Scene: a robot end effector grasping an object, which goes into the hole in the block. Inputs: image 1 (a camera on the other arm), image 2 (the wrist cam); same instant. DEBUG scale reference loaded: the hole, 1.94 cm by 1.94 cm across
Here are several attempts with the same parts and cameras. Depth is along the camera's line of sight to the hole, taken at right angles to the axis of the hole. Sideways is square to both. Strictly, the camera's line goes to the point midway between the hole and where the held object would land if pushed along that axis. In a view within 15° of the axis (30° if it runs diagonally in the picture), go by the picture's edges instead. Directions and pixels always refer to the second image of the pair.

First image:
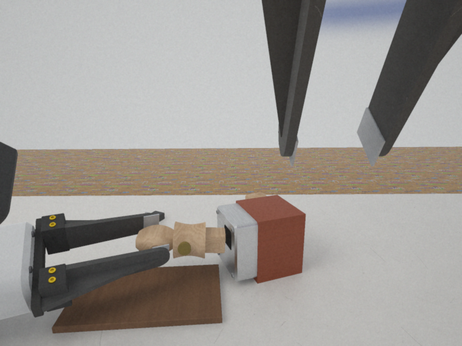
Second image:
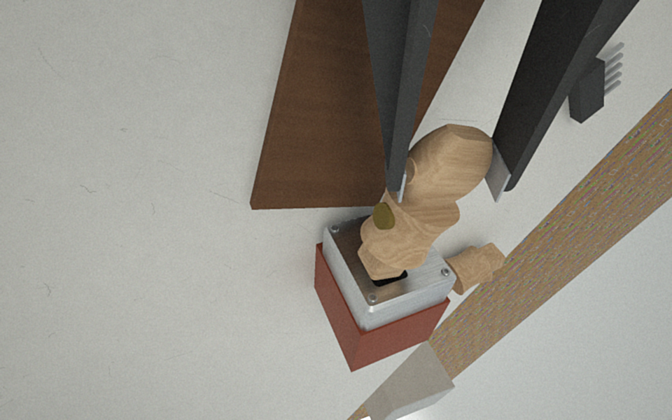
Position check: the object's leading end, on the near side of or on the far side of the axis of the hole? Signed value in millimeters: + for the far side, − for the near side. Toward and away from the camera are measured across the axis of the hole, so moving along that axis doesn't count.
-2
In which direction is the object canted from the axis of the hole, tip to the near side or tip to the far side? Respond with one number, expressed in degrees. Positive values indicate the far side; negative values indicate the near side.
-8
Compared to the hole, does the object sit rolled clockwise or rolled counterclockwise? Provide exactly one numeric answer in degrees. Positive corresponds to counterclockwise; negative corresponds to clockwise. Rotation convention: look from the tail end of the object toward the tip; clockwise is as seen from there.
0
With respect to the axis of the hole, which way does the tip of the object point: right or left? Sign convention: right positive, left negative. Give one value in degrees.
-15
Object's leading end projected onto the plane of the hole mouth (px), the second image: (376, 269)
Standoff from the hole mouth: 4 mm

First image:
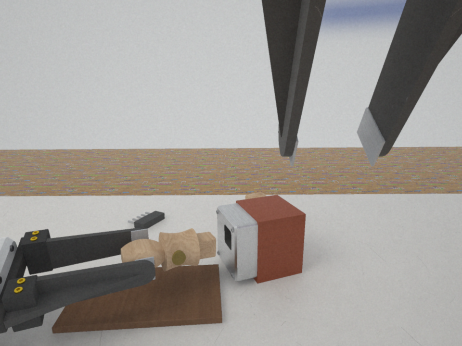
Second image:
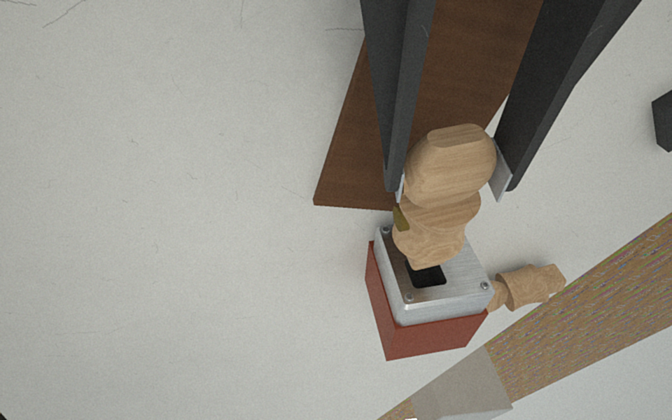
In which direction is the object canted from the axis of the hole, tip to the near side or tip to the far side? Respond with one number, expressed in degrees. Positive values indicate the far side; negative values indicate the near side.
5
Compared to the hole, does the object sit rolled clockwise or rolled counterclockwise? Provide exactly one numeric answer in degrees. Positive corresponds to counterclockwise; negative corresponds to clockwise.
4
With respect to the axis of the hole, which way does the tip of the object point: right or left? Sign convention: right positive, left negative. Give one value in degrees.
0
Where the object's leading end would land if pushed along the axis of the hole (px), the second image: (417, 270)
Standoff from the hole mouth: 16 mm

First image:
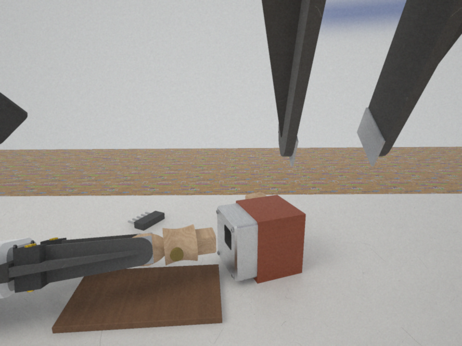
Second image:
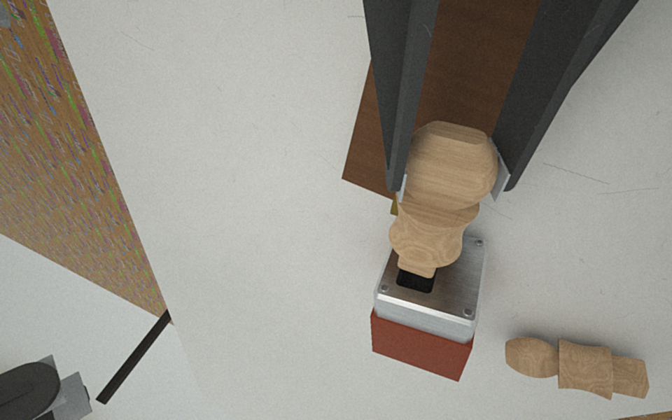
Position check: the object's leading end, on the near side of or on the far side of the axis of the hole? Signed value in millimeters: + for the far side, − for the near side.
0
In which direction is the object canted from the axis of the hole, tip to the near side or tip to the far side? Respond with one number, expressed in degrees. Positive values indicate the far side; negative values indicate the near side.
0
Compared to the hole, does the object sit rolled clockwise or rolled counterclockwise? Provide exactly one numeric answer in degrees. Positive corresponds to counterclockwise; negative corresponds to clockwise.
-1
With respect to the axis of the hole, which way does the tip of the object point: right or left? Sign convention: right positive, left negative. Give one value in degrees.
-6
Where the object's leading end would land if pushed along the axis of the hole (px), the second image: (416, 274)
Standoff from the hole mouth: 13 mm

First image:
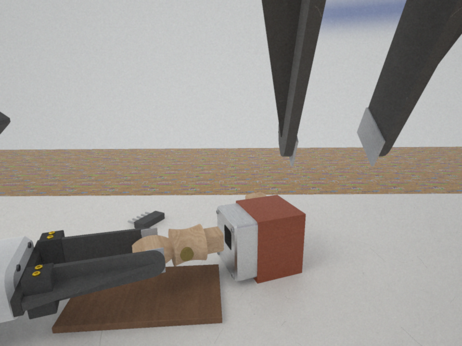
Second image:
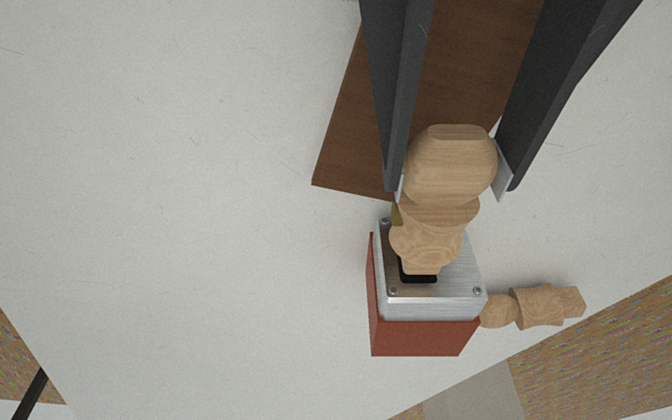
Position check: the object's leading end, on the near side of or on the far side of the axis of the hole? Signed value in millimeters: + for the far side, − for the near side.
0
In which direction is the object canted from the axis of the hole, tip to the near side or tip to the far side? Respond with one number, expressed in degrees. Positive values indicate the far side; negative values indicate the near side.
0
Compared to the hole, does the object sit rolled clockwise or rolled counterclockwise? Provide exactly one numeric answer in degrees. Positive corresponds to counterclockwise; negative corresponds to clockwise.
0
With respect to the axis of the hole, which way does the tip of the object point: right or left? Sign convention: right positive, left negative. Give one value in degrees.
0
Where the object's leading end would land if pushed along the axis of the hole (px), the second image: (416, 267)
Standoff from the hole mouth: 7 mm

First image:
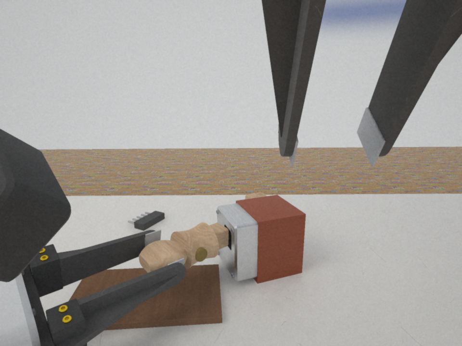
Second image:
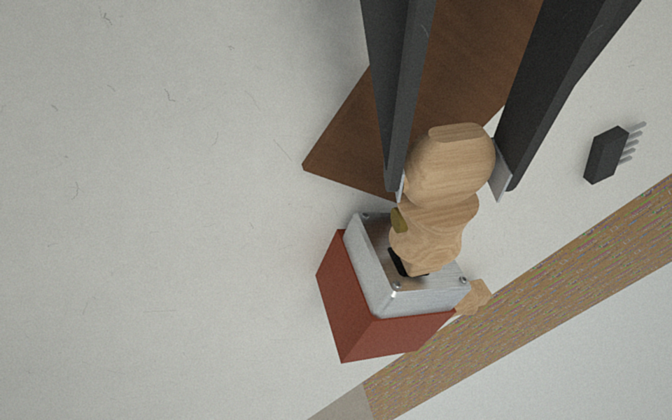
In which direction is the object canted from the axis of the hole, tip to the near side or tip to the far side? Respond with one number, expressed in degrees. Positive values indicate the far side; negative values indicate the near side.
15
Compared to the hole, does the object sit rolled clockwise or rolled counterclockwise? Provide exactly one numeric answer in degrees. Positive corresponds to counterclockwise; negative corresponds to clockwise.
-2
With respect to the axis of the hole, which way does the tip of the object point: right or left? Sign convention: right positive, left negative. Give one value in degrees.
12
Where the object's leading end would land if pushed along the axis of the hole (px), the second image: (415, 264)
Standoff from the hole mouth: 4 mm
